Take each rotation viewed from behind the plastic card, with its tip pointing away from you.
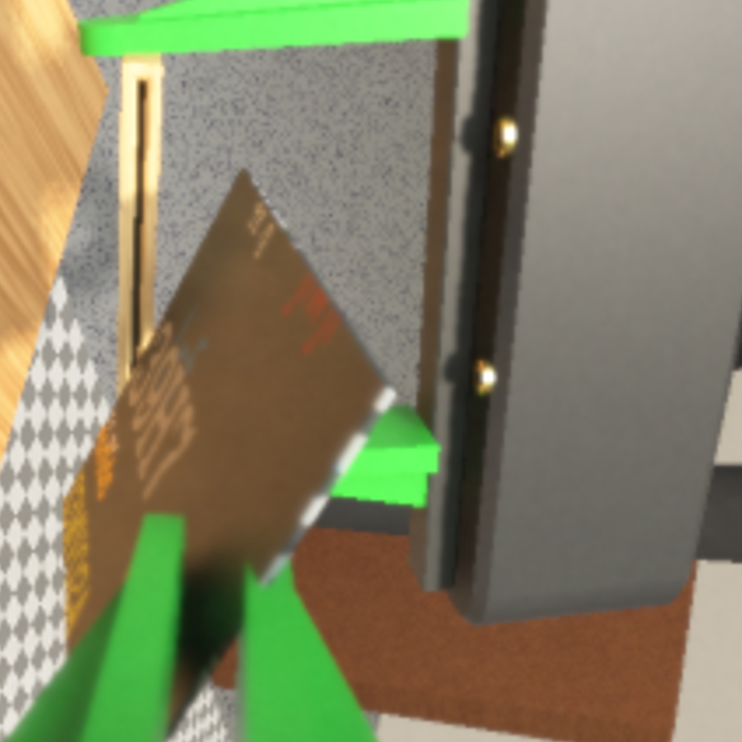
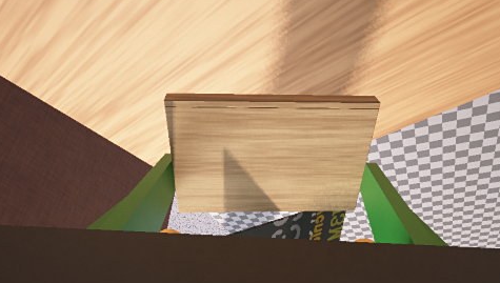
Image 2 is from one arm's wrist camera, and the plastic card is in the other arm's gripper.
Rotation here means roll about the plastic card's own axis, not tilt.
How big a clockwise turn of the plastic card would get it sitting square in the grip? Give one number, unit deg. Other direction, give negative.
-26.2
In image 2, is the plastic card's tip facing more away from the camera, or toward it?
toward
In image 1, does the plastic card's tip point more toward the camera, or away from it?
away
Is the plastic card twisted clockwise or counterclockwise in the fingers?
clockwise
